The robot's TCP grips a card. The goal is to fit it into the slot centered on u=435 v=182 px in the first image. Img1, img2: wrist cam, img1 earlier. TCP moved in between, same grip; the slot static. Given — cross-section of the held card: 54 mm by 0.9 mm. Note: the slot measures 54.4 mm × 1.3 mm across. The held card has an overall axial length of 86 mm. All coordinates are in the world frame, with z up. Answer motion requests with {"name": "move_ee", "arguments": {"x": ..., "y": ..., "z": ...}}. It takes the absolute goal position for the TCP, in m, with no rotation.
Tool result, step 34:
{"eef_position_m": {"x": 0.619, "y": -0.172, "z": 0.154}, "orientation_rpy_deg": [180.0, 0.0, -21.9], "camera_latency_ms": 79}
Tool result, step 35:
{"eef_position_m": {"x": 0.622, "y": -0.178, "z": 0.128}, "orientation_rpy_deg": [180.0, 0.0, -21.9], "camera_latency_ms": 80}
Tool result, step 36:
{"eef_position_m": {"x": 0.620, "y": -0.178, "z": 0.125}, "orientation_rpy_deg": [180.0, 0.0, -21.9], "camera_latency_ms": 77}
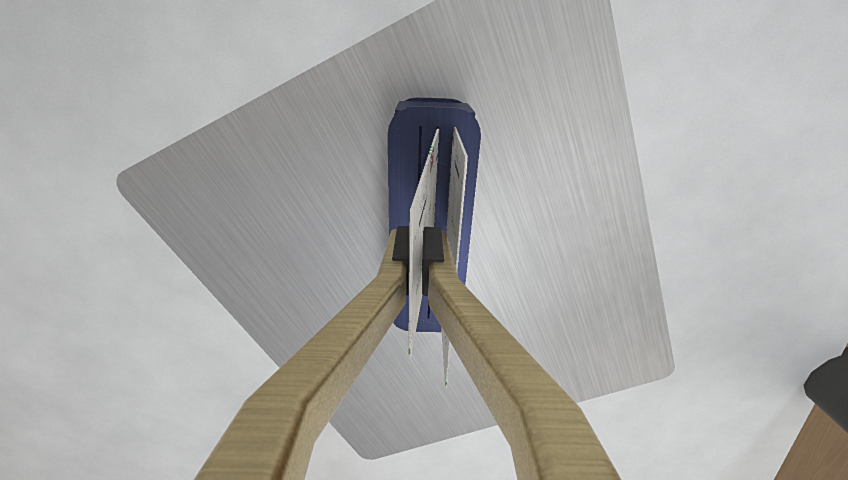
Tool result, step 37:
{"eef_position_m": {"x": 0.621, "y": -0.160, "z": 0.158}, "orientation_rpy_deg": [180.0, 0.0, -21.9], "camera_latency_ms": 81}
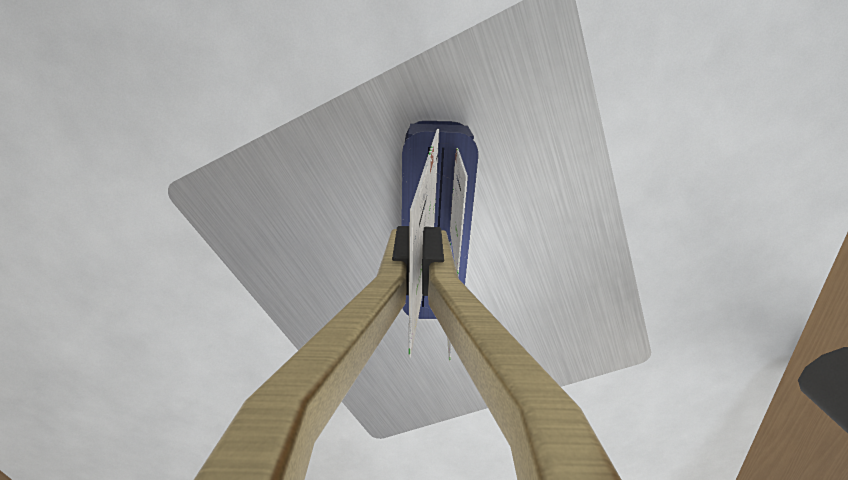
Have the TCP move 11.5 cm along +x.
{"name": "move_ee", "arguments": {"x": 0.736, "y": -0.160, "z": 0.158}}

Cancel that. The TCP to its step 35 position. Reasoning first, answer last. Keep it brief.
Now at {"x": 0.621, "y": -0.160, "z": 0.158}
Move by {"x": 0.001, "y": -0.018, "z": -0.030}
x: 0.621 + 0.001 = 0.622
y: -0.160 - 0.018 = -0.178
z: 0.158 - 0.030 = 0.128
=> {"name": "move_ee", "arguments": {"x": 0.622, "y": -0.178, "z": 0.128}}
